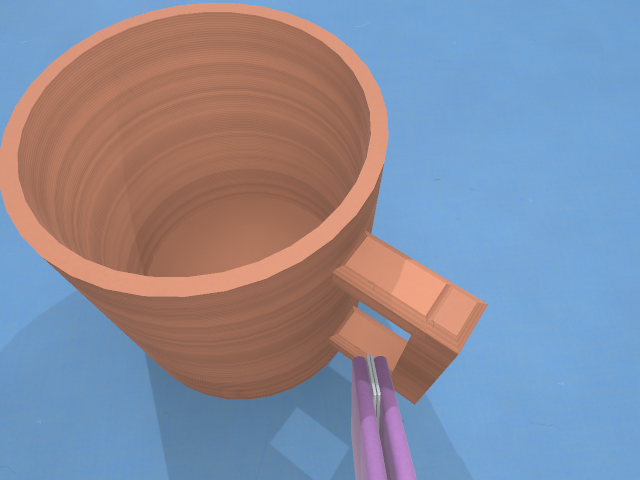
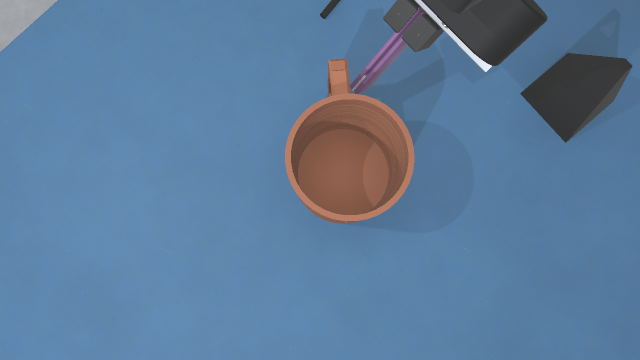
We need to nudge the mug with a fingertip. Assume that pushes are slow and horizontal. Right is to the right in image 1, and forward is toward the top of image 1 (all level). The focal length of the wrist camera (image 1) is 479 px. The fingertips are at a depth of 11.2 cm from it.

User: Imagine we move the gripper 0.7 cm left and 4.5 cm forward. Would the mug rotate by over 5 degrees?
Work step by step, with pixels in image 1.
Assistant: The push goes from (368, 396) to (336, 230).
In image 1, it goes mostly up.
The center of mass is at (250, 247). Projected to the push's height, it's at (249, 243).
The push's line passes right of the center of mass.
Pushing up, right of the center of mass, turns it counterclockwise.
Answer: Yes.

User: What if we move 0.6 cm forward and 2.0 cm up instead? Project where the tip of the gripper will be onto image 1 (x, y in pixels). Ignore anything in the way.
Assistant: (375, 344)

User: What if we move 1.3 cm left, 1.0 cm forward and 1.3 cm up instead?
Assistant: (313, 335)

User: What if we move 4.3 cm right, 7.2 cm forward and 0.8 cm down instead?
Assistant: (487, 173)
